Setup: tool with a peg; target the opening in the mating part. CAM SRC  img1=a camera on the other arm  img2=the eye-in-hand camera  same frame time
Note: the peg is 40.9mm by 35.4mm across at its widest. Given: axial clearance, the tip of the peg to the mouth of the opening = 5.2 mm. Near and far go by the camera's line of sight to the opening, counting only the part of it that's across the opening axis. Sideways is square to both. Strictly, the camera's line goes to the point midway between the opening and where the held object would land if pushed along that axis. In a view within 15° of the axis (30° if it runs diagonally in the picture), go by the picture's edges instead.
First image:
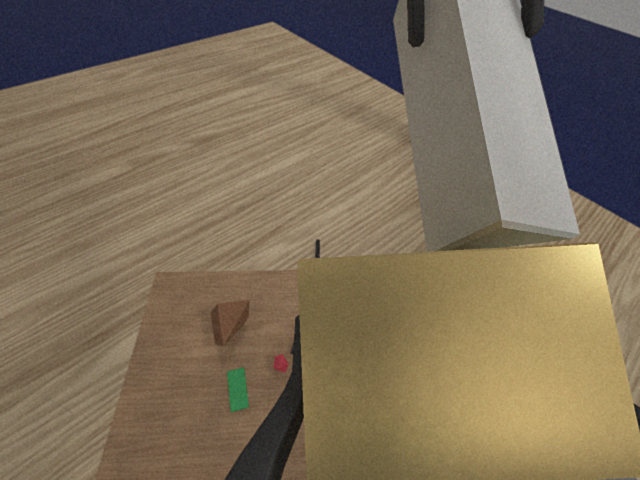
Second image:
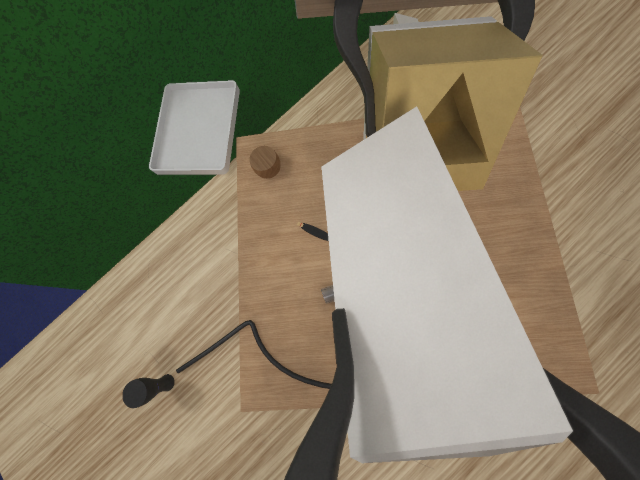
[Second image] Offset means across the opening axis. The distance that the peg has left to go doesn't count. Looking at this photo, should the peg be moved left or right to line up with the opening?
It should be moved right.

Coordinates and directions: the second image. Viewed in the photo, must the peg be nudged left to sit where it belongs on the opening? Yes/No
No

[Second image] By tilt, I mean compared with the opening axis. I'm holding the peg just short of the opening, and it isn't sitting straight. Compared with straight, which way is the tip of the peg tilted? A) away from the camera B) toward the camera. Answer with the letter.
B

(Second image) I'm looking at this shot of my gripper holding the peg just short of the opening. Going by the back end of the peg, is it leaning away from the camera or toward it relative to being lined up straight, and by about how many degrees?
Away from the camera, 2°

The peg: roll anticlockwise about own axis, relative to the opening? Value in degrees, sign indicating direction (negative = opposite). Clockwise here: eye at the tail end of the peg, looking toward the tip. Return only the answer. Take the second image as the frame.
-27

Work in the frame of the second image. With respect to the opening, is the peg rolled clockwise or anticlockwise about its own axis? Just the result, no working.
clockwise

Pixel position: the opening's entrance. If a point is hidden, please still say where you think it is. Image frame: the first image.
(404, 266)

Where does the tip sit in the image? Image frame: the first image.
(498, 243)

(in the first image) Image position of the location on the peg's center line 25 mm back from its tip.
(481, 158)

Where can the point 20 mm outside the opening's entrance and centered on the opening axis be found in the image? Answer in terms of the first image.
(396, 193)

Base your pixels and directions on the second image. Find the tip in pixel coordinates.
(379, 157)

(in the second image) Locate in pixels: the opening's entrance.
(444, 139)

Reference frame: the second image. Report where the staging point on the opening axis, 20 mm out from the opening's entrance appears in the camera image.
(461, 170)

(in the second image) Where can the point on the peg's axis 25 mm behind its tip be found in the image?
(392, 201)

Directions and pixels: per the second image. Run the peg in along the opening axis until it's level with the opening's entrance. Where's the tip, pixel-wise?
(377, 149)

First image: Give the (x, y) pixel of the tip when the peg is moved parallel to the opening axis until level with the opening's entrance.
(501, 262)
